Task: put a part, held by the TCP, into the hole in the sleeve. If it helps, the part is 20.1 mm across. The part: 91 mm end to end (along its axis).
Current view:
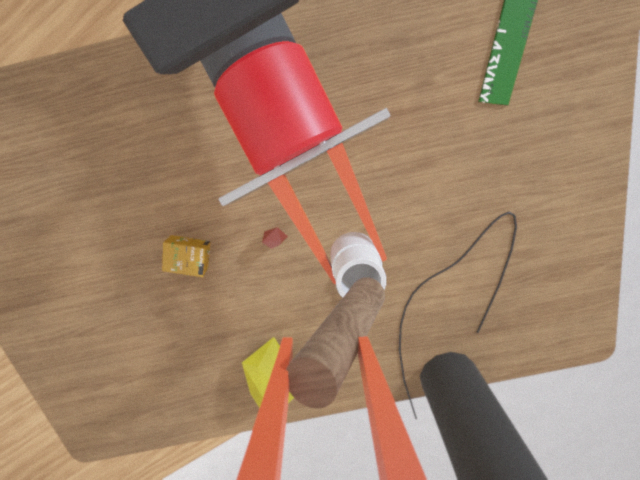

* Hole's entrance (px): (361, 282)
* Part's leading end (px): (367, 293)
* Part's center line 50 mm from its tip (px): (343, 332)
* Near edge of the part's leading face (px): (364, 277)
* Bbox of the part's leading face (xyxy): [351, 277, 385, 309]
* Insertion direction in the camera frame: [-0.01, -0.31, 0.95]
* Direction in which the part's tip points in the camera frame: [0.35, -0.22, 0.91]
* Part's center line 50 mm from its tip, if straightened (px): (382, 343)
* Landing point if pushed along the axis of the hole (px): (365, 284)
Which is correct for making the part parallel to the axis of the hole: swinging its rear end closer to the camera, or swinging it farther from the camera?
Farther
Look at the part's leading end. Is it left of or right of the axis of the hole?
Right
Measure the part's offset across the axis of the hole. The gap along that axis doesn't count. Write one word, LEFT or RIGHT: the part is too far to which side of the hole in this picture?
RIGHT
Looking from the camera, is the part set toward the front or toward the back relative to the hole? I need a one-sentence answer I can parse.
It is set toward the back.
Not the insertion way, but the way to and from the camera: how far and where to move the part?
2.0 mm closer to the camera
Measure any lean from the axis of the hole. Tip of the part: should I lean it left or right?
Left.
